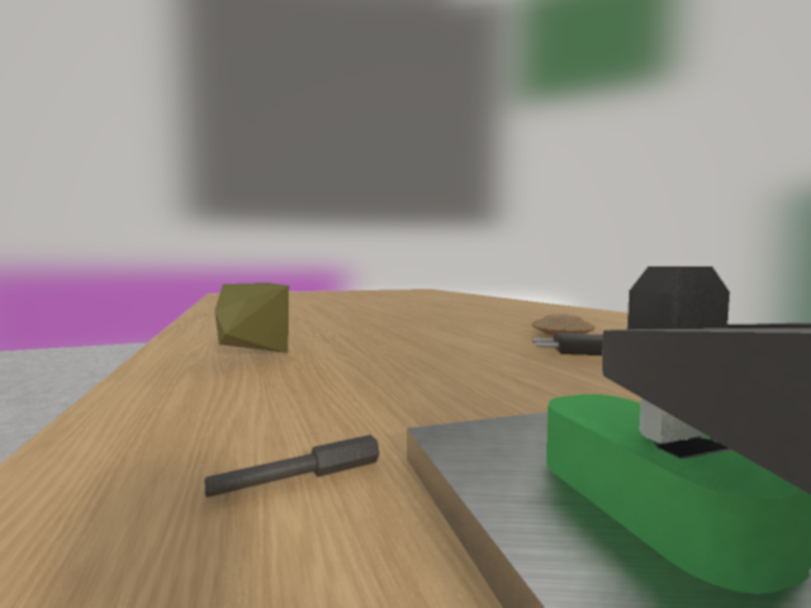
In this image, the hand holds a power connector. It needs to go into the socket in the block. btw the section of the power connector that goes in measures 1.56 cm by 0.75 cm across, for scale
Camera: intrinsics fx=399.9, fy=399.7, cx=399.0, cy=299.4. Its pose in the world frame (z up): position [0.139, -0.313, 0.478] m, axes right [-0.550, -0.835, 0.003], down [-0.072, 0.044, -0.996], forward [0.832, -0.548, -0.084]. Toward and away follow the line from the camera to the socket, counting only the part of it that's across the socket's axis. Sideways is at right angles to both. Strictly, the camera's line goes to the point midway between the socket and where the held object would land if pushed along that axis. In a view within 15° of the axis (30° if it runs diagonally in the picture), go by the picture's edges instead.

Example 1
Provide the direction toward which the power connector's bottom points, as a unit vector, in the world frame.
[0.00, 0.00, -1.00]

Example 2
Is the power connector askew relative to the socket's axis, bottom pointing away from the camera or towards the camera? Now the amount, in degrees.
0°

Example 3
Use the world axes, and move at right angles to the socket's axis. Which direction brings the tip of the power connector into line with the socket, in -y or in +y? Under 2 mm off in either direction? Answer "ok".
ok

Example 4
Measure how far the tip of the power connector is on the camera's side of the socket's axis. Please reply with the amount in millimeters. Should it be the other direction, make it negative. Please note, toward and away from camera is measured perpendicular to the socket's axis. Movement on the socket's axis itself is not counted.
-0.1

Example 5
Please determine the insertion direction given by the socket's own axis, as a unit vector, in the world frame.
[0.00, 0.00, -1.00]

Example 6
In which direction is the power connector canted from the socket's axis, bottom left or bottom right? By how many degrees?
0°

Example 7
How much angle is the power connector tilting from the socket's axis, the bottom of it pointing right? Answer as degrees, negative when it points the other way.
0

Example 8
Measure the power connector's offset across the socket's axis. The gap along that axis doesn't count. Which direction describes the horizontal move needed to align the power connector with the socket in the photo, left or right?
Right

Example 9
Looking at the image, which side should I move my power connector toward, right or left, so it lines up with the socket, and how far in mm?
Right, 4.1 mm
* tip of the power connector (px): (669, 433)
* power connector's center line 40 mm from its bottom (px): (679, 270)
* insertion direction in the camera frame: [0.00, 1.00, 0.08]
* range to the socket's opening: 12.4 cm
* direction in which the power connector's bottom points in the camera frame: [0.00, 1.00, 0.08]
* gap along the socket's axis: 1.8 mm
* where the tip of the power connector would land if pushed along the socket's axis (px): (669, 440)
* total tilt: 0°
